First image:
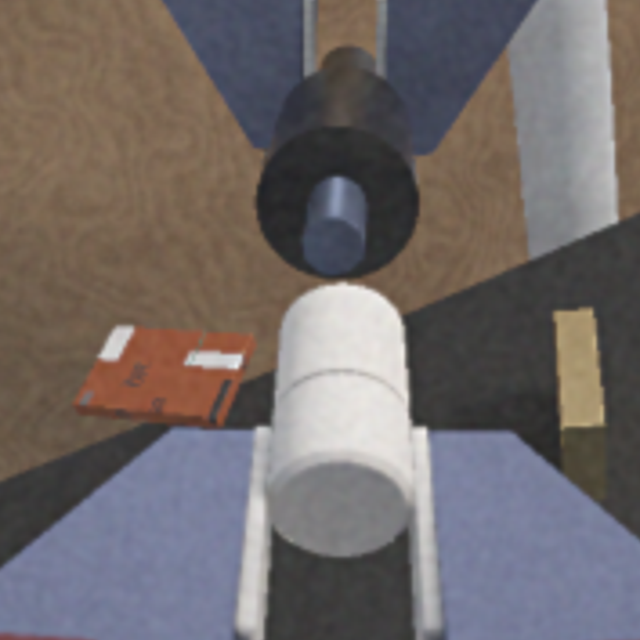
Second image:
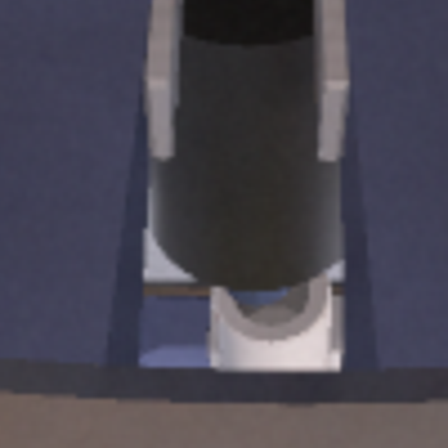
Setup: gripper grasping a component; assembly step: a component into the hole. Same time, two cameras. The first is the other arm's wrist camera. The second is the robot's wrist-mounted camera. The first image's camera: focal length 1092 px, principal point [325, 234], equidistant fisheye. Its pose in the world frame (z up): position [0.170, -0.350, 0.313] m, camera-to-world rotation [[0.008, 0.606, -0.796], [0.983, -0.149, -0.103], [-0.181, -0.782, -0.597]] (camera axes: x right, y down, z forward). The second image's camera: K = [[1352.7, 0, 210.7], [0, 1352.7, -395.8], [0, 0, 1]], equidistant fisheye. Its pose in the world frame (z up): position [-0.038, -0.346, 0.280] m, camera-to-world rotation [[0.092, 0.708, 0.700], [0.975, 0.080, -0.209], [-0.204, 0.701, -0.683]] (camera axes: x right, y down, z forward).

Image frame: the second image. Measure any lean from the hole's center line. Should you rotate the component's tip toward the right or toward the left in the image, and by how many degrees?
Toward the right, 2°
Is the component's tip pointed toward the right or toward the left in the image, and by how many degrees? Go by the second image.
Toward the left, 2°
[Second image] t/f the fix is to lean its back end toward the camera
true
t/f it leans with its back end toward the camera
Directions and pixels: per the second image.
false
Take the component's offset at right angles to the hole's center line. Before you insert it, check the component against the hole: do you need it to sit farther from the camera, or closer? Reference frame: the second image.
Farther
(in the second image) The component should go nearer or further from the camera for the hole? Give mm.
Further, 3.2 mm.
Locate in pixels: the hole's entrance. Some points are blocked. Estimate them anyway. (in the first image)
[342, 333]
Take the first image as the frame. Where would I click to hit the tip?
[333, 246]
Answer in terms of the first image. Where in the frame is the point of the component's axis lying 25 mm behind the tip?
[340, 169]
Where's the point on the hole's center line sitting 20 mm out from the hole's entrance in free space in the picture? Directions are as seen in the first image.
[342, 230]
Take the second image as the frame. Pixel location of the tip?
[257, 277]
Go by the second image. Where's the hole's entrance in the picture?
[271, 292]
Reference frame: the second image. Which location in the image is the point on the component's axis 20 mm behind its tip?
[255, 145]
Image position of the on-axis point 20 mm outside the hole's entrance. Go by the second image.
[265, 201]
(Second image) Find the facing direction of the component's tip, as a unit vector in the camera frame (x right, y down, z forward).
[0.03, 0.87, 0.49]
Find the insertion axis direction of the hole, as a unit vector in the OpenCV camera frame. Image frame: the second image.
[0.06, 0.80, 0.60]
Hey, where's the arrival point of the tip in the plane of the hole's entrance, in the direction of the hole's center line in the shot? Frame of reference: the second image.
[261, 321]
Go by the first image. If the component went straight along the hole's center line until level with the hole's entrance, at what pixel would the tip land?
[332, 305]
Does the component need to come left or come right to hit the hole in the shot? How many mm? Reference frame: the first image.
Right, 0.9 mm
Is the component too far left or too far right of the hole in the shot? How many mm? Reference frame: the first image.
Left, 0.9 mm
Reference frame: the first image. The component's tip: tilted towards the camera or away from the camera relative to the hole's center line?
towards
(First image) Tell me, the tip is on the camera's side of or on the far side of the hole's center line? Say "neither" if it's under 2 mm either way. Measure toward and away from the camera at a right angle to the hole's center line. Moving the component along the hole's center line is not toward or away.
camera's side
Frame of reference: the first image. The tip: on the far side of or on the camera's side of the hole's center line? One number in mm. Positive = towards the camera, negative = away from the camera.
3.2
